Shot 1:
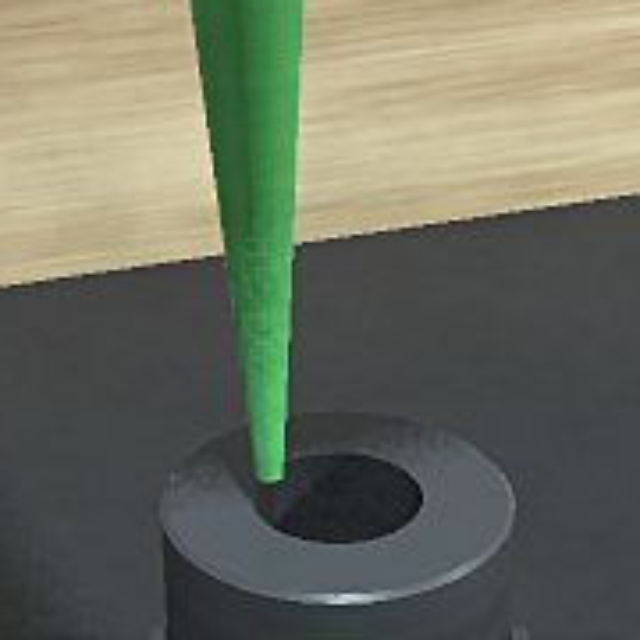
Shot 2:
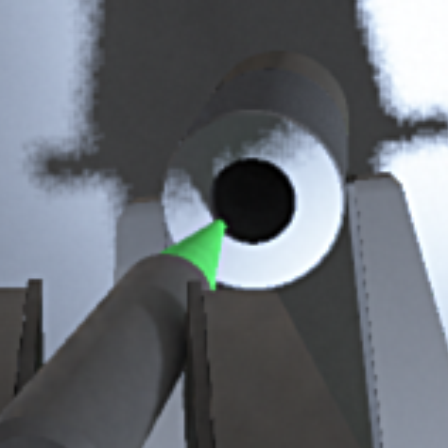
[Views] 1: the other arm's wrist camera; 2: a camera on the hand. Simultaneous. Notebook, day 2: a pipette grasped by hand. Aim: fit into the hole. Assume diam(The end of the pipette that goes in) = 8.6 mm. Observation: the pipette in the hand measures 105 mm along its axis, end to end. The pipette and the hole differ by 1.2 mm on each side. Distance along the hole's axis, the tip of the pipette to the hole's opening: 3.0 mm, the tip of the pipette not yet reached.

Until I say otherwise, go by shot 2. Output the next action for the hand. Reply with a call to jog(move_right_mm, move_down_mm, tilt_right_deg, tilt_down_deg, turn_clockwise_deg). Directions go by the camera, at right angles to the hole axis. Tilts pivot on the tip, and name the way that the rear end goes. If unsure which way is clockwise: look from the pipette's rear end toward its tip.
jog(4.0, -2.7, 2, 3, 0)
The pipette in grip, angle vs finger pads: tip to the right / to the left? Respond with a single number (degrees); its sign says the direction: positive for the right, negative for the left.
9.4
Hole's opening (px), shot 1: (337, 496)
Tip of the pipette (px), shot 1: (269, 475)
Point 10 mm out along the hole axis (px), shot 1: (337, 360)
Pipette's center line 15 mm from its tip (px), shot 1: (258, 253)
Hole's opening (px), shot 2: (252, 201)
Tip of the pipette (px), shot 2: (217, 226)
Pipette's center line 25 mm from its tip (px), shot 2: (192, 263)
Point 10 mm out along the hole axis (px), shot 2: (246, 217)
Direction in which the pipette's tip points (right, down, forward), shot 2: [0.13, -0.14, 0.98]
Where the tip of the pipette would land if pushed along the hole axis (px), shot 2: (219, 221)
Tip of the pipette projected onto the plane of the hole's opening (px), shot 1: (270, 515)
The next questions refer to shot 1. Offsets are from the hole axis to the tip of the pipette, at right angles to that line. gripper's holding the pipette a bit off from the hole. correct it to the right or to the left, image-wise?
to the right
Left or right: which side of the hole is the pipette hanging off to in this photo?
left
